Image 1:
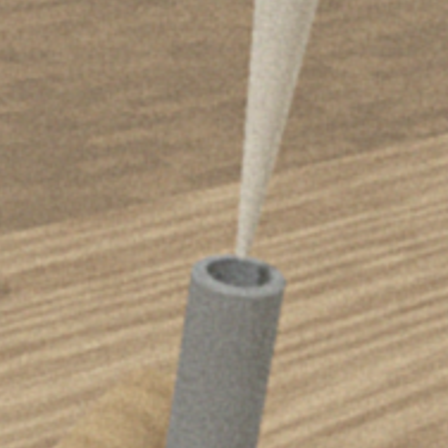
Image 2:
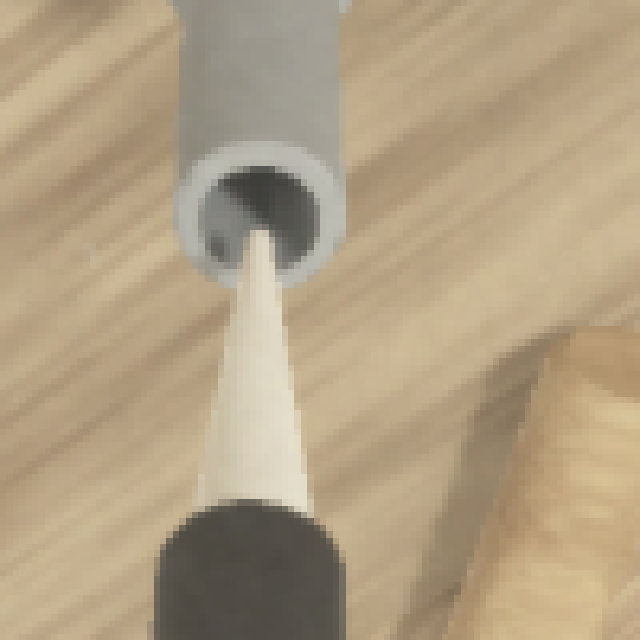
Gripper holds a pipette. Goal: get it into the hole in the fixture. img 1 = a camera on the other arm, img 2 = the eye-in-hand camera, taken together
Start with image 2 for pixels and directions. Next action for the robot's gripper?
It's lined up and straight, so guide it straight in.
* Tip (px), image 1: [242, 255]
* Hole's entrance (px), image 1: [239, 272]
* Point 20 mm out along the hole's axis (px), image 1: [265, 109]
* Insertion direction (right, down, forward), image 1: [-0.11, 0.83, 0.55]
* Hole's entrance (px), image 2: [259, 221]
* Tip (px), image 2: [258, 241]
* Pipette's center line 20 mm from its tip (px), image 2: [254, 414]
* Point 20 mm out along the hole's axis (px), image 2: [258, 400]
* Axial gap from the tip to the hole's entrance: 2.3 mm
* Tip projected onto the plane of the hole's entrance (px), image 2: [258, 222]
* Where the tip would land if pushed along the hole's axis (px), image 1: [239, 272]
